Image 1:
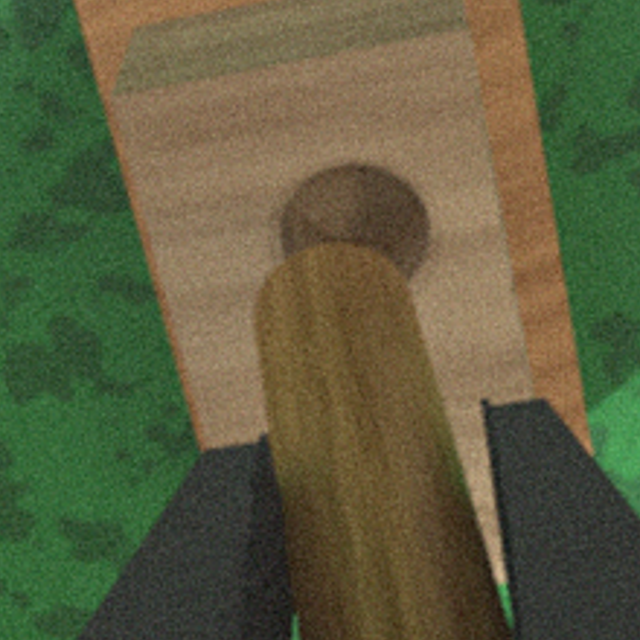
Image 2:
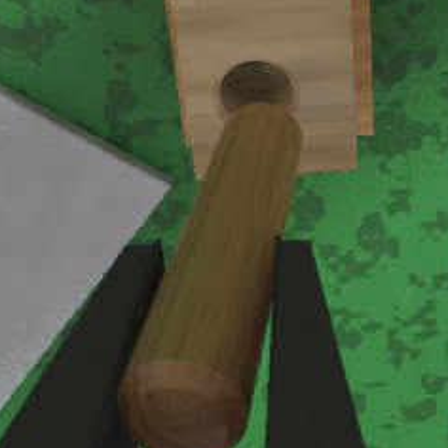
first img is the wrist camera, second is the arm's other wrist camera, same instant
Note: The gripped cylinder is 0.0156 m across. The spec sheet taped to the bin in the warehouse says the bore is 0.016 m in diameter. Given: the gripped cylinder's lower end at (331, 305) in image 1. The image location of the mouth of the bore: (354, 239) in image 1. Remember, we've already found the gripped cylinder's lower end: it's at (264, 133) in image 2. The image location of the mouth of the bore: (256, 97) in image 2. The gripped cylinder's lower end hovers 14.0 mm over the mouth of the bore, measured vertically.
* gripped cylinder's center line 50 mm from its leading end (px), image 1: (402, 627)
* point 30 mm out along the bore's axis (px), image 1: (350, 381)
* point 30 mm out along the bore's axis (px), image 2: (249, 185)
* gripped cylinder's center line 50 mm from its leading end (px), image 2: (205, 331)
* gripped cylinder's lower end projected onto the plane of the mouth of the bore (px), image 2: (266, 95)
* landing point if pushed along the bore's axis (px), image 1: (334, 243)

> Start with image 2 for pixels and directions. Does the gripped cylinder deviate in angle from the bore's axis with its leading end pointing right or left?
right

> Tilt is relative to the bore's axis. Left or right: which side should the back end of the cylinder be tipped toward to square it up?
Right

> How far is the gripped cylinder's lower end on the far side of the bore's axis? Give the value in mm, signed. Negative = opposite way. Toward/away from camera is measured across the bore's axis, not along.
-0.4

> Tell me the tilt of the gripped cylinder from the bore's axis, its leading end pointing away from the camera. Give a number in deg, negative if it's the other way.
2.2

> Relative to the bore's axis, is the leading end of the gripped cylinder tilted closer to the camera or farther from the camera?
farther

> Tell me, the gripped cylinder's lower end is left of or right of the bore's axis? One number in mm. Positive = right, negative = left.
2.2

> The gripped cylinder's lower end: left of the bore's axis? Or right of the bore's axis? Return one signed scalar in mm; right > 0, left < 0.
2.2
